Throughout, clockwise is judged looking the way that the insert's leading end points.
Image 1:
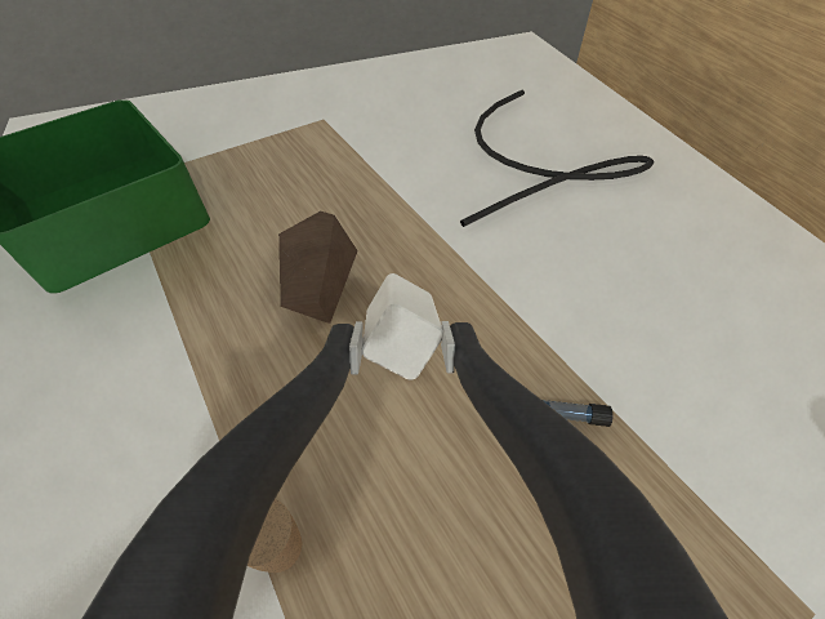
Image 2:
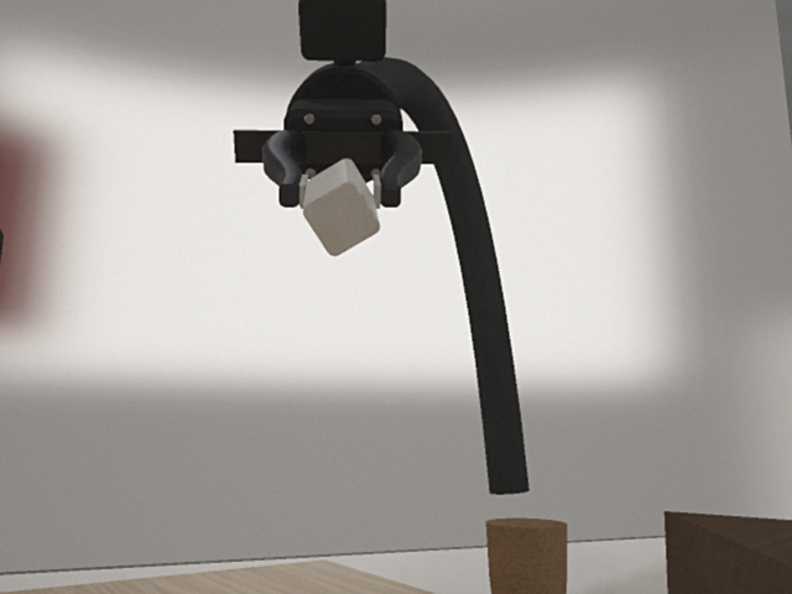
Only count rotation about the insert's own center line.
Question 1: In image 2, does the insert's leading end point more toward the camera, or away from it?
toward
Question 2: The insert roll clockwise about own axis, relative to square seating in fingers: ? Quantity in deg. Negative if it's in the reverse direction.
31
